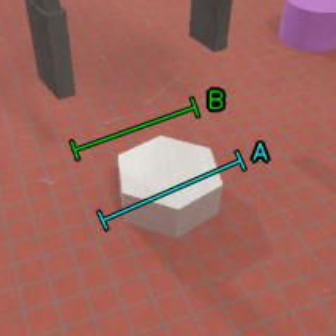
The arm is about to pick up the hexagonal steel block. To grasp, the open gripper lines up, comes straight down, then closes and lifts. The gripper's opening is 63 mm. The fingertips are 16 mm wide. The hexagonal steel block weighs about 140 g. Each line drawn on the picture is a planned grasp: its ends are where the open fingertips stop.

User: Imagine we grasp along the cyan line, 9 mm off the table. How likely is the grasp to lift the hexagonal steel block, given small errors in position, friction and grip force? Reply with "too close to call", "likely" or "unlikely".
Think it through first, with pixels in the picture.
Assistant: Open fingertips: (102, 220) and (240, 160)
Way in: clear.
The fingers overlap it by 6 mm from their tips.
Width at the pads: 41 mm
Once gripped, the pads press on it head-on.
Weight: about 140 g
Center of mass: (168, 184), 5 mm horizontally from the middle of where it's gripped
The pads can hold that.
Answer: likely
